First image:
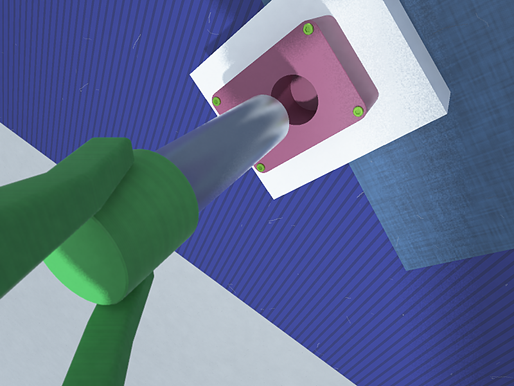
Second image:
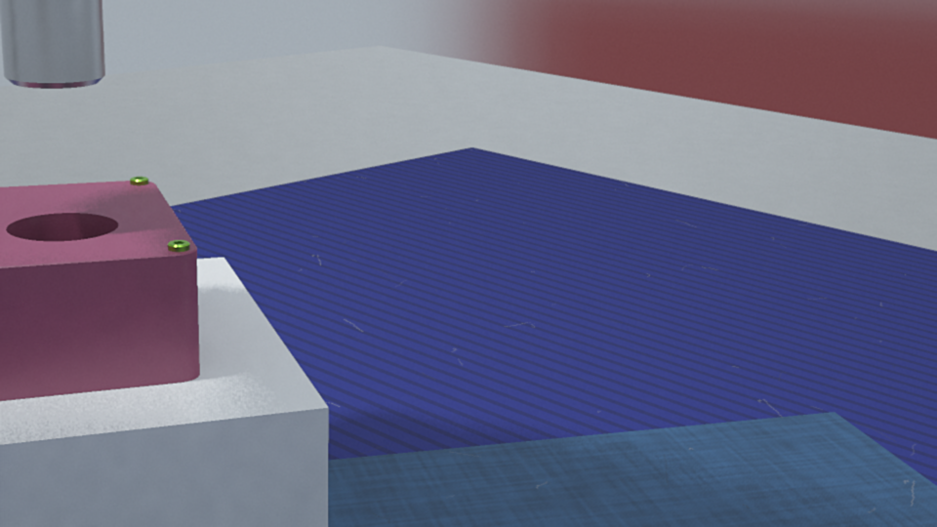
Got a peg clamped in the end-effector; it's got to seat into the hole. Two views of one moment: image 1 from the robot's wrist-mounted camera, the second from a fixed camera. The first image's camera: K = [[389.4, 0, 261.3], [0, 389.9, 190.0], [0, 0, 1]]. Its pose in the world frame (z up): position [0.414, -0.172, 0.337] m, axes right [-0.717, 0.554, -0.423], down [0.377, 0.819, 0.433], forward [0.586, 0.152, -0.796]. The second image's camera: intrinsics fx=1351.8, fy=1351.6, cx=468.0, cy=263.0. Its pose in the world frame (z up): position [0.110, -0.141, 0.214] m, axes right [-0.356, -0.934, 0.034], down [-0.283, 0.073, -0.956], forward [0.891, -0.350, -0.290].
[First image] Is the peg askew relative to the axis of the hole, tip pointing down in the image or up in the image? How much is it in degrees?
0°

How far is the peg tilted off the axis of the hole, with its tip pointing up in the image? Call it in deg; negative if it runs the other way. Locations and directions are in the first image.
0

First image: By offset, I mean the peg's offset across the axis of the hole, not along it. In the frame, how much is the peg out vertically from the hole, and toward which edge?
1 mm, toward the top edge

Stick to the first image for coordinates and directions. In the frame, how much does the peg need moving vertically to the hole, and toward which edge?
1 mm, toward the bottom edge
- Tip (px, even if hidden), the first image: (266, 119)
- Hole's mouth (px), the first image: (293, 100)
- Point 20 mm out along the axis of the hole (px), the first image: (282, 108)
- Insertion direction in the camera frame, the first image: [0.42, -0.43, 0.80]
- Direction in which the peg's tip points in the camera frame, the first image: [0.42, -0.43, 0.80]
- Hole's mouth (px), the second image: (62, 226)
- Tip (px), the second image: (55, 81)
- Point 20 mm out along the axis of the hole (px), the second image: (59, 162)
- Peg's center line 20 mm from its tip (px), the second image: (51, 13)
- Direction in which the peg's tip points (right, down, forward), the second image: [-0.03, 0.96, 0.29]
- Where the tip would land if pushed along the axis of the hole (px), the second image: (63, 227)
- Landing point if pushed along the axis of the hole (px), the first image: (294, 99)

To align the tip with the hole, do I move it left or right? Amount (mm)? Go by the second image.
0 mm

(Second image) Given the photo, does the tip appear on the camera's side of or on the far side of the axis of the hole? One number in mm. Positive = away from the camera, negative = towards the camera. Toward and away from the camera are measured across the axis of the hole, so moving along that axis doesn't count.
-1
